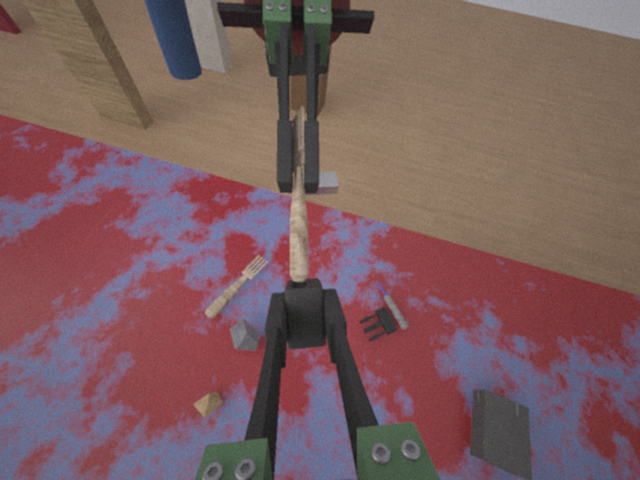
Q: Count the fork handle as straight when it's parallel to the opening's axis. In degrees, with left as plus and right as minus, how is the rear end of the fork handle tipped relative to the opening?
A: -3°

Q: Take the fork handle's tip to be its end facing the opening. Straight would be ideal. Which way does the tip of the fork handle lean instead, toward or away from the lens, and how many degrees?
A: Toward the lens, 9°
